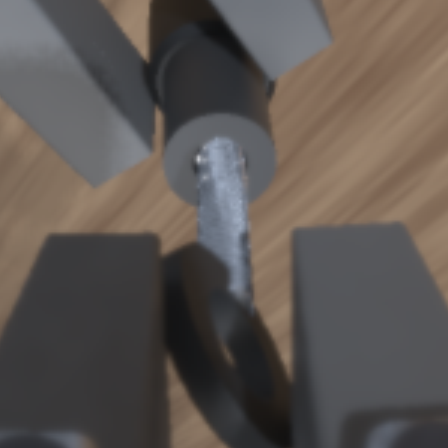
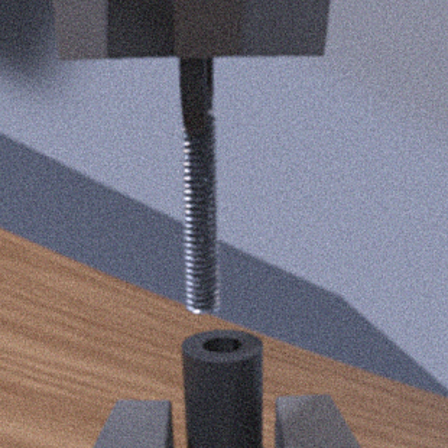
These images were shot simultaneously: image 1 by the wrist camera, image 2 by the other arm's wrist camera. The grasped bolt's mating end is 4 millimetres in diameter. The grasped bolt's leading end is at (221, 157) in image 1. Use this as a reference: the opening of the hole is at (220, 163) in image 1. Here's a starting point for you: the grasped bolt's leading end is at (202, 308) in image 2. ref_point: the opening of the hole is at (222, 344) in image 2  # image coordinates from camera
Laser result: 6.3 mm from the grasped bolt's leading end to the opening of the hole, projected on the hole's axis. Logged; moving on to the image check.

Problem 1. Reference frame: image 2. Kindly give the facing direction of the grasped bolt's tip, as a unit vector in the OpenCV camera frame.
[0.01, 0.99, 0.16]

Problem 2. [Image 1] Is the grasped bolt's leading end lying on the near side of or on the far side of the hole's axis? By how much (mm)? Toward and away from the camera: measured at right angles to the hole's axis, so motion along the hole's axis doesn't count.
4 mm to the near side

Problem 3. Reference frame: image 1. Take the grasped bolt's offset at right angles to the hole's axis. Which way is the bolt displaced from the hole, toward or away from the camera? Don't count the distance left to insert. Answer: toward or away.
toward

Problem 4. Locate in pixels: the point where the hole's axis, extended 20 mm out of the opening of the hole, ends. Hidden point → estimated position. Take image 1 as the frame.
(231, 289)

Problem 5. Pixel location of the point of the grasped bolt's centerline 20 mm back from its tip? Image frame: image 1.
(224, 287)

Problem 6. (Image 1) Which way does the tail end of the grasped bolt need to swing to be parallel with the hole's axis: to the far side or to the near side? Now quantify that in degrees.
1° to the far side

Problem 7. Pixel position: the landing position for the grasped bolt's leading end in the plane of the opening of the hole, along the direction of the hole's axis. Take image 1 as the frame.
(218, 123)

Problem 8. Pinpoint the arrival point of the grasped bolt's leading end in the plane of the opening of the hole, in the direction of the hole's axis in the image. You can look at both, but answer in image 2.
(204, 357)

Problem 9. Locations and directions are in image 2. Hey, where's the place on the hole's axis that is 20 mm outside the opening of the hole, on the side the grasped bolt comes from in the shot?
(218, 186)

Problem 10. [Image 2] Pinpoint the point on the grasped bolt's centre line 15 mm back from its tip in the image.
(200, 181)
